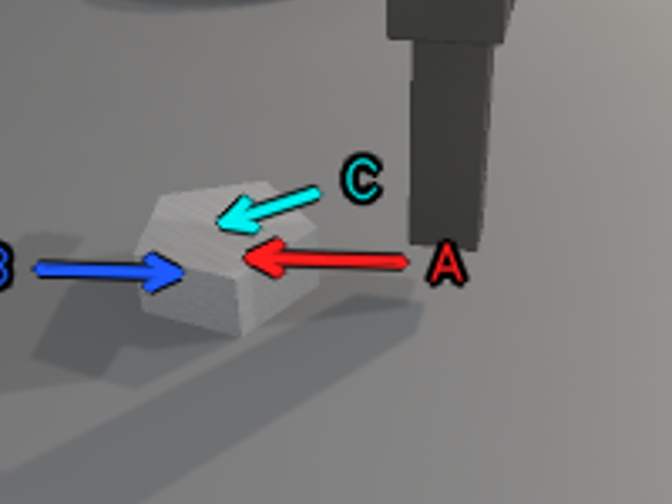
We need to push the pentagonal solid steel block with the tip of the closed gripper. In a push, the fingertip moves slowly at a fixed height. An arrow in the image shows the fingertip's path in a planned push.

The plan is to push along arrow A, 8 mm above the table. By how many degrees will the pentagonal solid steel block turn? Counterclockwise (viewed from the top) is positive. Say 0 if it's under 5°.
0
